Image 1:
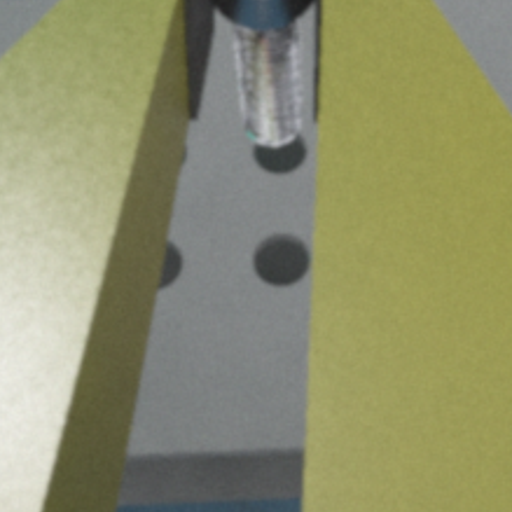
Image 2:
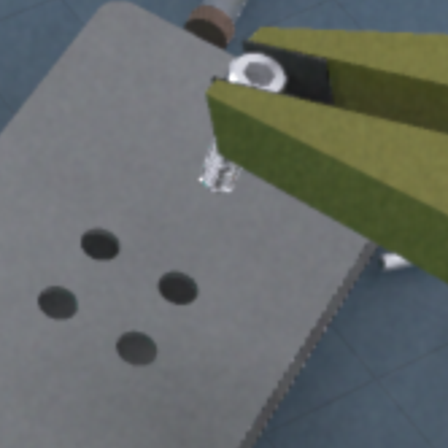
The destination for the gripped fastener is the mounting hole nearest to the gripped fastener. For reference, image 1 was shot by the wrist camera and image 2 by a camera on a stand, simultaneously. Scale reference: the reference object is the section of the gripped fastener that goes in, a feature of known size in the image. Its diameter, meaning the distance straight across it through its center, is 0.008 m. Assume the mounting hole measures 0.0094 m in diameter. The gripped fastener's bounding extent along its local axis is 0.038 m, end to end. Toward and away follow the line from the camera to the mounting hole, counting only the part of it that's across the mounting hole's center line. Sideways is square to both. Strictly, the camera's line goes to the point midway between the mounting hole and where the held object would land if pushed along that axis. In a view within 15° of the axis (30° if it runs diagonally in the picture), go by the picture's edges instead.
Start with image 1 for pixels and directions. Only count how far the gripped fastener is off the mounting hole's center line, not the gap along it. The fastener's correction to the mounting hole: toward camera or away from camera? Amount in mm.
Away from camera, 1.2 mm.
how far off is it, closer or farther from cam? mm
closer, 1.2 mm
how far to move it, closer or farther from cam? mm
farther, 1.2 mm
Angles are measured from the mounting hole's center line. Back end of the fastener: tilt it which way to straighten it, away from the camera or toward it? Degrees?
Away from the camera, 3°
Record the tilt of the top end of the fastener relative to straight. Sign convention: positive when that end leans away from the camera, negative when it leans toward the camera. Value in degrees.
-3°
